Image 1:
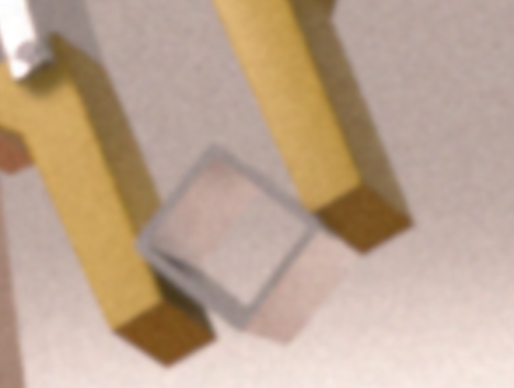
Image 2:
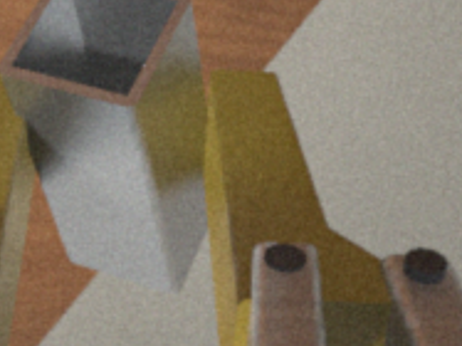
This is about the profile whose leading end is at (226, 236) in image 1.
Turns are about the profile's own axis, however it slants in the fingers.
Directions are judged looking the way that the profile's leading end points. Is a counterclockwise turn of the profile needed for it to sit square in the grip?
yes
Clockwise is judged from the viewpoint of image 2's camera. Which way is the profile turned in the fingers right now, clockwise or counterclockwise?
clockwise
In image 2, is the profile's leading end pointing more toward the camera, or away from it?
away
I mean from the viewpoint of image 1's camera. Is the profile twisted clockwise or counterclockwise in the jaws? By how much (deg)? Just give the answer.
counterclockwise, 23 degrees
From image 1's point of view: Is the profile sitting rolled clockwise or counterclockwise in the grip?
counterclockwise
